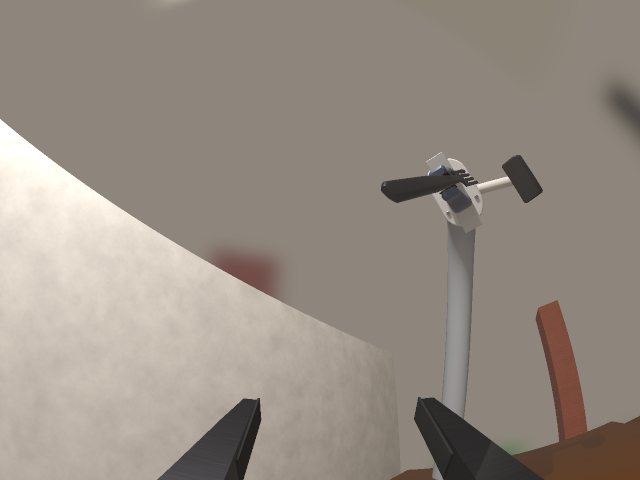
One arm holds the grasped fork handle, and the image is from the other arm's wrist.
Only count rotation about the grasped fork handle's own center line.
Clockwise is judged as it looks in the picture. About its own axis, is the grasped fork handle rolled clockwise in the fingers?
no
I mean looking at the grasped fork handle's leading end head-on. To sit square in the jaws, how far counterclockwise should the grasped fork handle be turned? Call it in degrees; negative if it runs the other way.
-19
